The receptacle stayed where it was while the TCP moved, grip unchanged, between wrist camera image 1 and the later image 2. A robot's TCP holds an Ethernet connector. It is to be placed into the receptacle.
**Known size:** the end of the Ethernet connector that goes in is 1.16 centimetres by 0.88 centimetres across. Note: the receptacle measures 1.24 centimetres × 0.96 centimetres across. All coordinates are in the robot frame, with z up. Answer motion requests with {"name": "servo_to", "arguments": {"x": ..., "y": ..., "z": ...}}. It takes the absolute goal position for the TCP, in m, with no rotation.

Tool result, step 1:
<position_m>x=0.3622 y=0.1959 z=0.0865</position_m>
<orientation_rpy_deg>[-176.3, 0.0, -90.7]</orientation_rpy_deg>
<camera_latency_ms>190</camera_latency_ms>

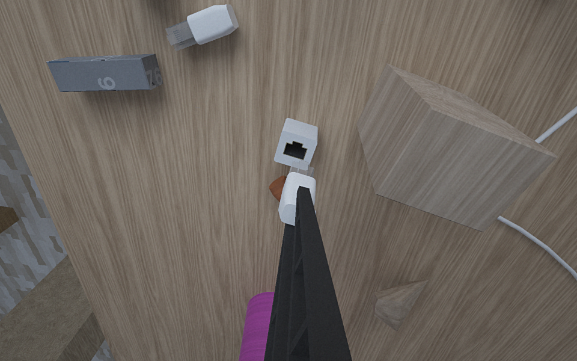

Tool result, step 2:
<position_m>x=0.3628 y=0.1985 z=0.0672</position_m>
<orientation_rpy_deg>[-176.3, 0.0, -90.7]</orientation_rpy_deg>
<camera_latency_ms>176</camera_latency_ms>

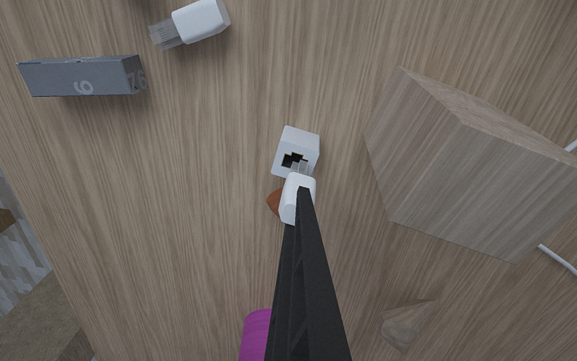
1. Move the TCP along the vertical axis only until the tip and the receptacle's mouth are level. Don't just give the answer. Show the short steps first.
Now at x=0.3628 y=0.1985 z=0.0672
Move by x=0.0000 y=0.0000 z=-0.0024
x: 0.3628 + 0.0000 = 0.3628
y: 0.1985 + 0.0000 = 0.1985
z: 0.0672 - 0.0024 = 0.0648
Answer: {"name": "servo_to", "arguments": {"x": 0.3628, "y": 0.1985, "z": 0.0648}}

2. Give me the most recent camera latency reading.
176 ms

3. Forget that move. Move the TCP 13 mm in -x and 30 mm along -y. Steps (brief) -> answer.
Now at x=0.3628 y=0.1985 z=0.0672
Move by x=-0.0130 y=-0.0300 z=0.0000
x: 0.3628 - 0.0130 = 0.3498
y: 0.1985 - 0.0300 = 0.1685
z: 0.0672 + 0.0000 = 0.0672
Answer: {"name": "servo_to", "arguments": {"x": 0.3498, "y": 0.1685, "z": 0.0672}}

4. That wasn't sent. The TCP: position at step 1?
x=0.3622 y=0.1959 z=0.0865
